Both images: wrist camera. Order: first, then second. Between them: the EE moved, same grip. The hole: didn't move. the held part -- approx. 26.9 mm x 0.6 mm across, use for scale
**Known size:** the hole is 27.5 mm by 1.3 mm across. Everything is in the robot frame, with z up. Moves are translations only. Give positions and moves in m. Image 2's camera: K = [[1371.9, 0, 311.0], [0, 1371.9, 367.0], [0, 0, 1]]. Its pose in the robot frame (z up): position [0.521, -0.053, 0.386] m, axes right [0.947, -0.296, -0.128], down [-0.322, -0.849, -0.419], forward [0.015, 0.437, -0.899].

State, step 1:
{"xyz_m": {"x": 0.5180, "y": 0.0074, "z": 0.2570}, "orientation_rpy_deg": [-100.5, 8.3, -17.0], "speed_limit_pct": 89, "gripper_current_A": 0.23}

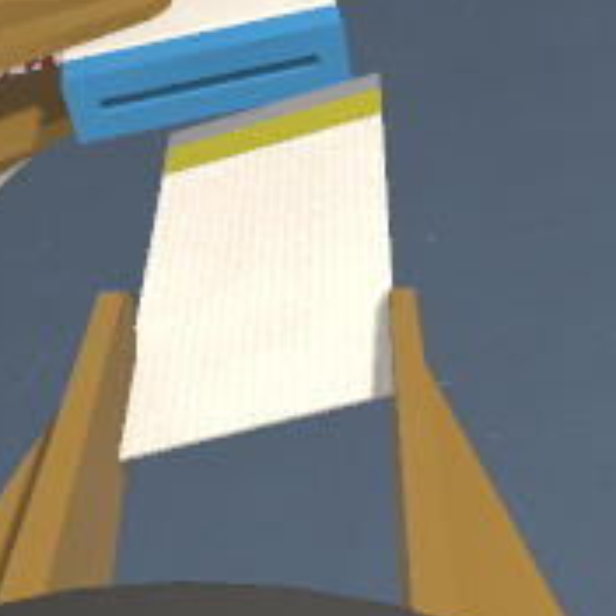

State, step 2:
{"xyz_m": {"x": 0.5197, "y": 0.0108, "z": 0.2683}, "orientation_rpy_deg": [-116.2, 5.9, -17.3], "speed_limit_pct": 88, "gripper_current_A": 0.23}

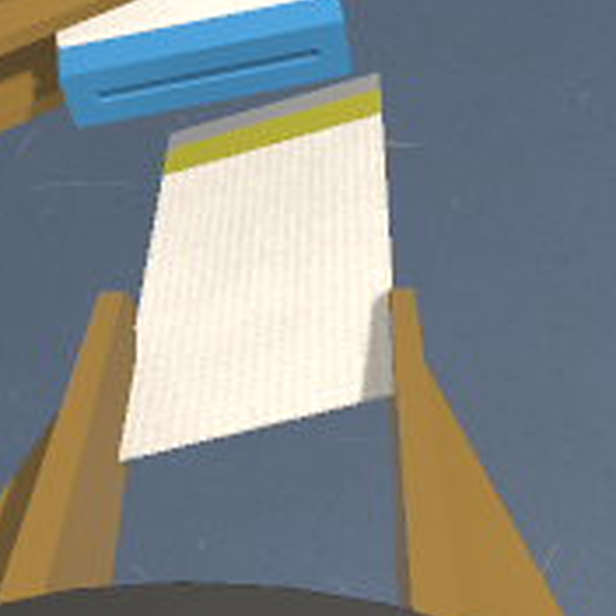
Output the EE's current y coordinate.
0.0108 m
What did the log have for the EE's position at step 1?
{"x": 0.5180, "y": 0.0074, "z": 0.2570}
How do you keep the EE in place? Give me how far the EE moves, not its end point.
{"x": 0.0000, "y": 0.0000, "z": 0.0000}
